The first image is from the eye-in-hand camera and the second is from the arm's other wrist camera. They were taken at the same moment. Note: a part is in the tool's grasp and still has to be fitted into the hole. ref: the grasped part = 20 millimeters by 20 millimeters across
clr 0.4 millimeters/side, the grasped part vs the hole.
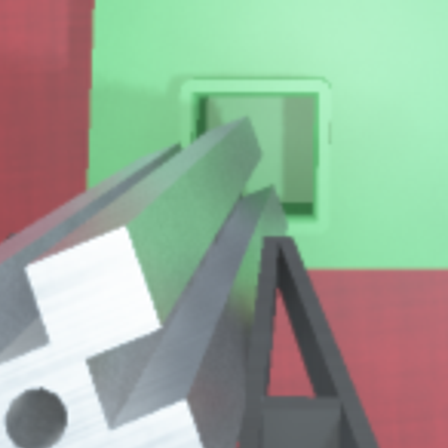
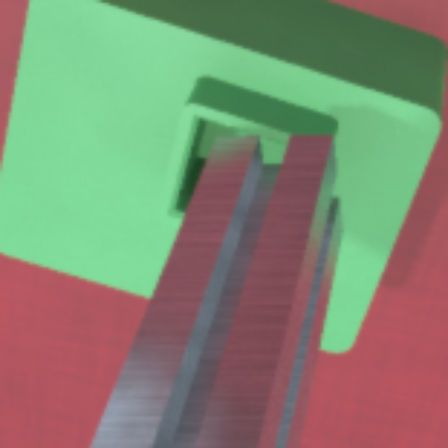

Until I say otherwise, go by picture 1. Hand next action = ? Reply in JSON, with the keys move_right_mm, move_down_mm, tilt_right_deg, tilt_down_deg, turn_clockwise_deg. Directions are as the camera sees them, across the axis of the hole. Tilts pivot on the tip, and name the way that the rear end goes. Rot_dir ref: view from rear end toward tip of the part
{"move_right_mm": 6.6, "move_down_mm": -5.4, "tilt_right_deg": 0, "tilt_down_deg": 0, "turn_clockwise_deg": 21}
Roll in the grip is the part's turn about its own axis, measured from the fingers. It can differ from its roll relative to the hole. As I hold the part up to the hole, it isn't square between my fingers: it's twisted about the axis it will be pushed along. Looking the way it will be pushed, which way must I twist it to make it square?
Clockwise
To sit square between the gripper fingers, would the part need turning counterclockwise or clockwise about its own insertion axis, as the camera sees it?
Clockwise
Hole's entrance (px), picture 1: [254, 156]
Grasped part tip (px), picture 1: [213, 191]
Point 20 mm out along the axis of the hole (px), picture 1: [247, 168]
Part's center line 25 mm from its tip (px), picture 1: [198, 211]
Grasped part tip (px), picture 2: [281, 184]
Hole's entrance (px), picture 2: [241, 185]
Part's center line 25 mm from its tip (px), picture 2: [255, 271]
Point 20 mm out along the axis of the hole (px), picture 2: [218, 250]
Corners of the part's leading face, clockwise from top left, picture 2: [216, 136], [333, 134], [343, 231], [232, 232]
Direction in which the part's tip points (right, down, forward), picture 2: [0.08, -0.53, 0.84]
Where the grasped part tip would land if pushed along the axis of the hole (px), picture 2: [285, 172]
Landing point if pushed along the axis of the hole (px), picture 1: [216, 188]
